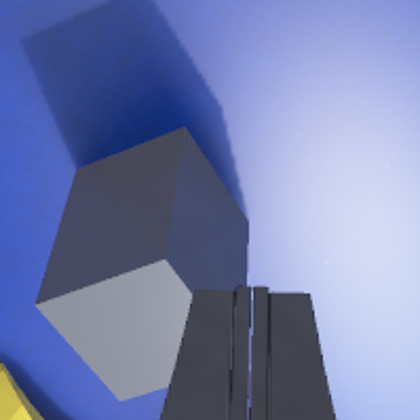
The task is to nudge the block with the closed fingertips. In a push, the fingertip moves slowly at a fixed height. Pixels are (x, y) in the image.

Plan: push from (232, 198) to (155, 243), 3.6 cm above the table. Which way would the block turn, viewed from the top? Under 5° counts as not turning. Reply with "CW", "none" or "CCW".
CCW
